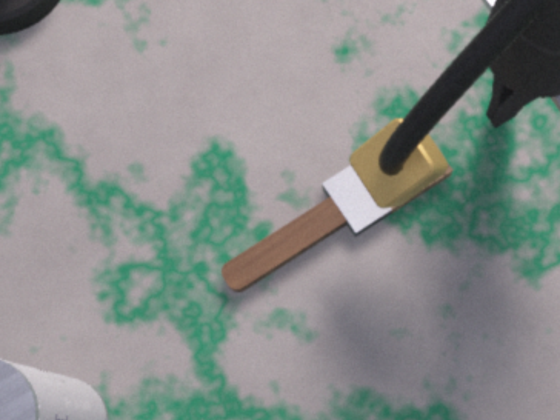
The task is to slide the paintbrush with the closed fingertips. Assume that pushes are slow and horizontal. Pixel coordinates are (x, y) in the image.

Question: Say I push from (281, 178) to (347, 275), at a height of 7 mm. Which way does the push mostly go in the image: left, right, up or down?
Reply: down

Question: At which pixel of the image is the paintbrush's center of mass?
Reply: (345, 206)

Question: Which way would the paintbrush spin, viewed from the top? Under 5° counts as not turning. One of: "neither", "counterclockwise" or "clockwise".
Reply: counterclockwise
